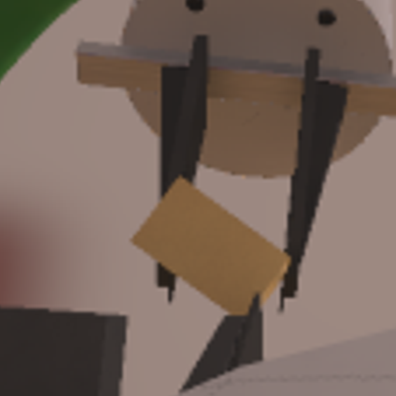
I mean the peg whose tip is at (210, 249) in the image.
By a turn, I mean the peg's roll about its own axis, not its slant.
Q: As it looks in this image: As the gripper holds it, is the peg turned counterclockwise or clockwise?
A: clockwise

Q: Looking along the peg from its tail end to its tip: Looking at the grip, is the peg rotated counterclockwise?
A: yes

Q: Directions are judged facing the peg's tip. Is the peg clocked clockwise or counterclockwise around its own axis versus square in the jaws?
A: clockwise
